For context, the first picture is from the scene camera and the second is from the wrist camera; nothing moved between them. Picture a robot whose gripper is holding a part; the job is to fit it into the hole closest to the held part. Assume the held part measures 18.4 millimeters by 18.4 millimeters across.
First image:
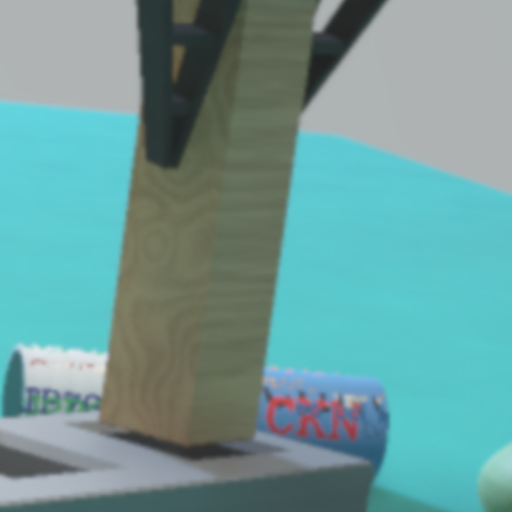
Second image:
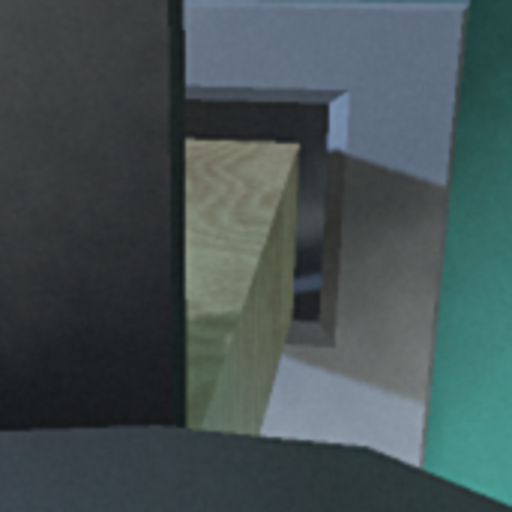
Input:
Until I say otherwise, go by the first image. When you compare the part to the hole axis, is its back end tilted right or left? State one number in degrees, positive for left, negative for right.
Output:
0
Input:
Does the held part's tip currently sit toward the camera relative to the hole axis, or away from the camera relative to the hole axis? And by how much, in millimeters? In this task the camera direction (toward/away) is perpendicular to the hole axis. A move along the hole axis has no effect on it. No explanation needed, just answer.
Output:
0 mm
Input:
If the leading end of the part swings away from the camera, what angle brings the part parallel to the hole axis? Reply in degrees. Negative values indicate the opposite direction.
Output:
0
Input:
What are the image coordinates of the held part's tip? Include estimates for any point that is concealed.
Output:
[176, 431]
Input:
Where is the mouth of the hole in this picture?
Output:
[176, 437]
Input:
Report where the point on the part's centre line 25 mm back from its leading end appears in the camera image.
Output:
[196, 284]
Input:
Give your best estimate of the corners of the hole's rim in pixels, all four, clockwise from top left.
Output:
[77, 425], [164, 417], [277, 448], [189, 457]
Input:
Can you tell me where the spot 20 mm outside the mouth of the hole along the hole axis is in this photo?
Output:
[193, 320]
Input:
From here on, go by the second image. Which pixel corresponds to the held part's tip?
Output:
[205, 227]
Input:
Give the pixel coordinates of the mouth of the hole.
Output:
[206, 219]
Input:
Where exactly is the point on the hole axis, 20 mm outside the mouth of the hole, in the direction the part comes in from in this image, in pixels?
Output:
[170, 300]
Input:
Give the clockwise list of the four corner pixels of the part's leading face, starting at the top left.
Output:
[114, 135], [299, 142], [292, 315], [119, 303]
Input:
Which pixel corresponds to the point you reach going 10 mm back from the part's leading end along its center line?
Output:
[187, 266]
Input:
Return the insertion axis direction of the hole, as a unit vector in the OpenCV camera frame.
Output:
[0.24, -0.53, 0.82]
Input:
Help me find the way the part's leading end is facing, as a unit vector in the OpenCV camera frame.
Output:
[0.24, -0.53, 0.81]
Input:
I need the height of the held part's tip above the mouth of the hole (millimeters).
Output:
1 mm
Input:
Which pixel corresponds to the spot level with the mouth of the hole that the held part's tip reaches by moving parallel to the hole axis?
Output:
[207, 223]
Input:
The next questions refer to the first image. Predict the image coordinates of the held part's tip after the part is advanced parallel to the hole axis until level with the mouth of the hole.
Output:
[175, 437]
